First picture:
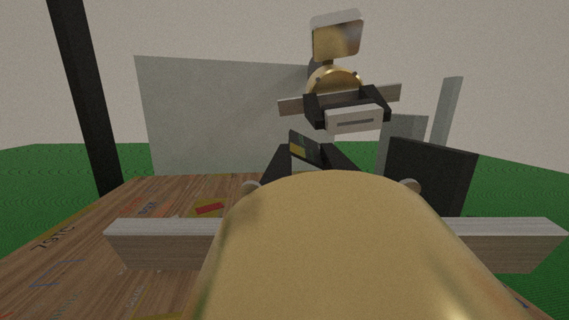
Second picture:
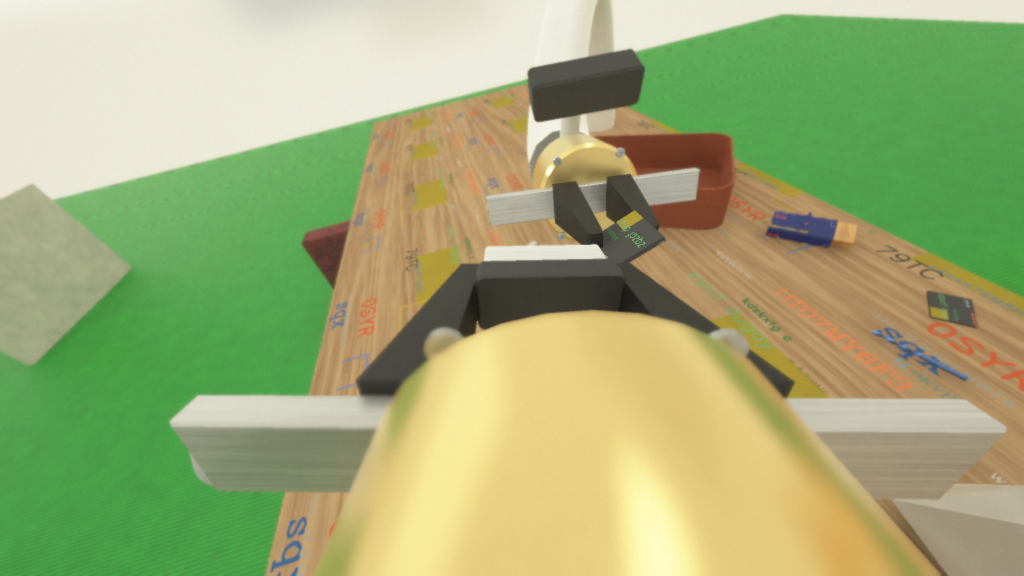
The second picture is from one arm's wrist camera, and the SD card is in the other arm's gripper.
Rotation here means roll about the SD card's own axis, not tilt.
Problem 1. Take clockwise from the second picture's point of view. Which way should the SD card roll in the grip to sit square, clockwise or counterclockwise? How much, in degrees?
clockwise, 29°
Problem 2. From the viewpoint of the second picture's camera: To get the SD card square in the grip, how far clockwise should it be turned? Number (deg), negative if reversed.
29
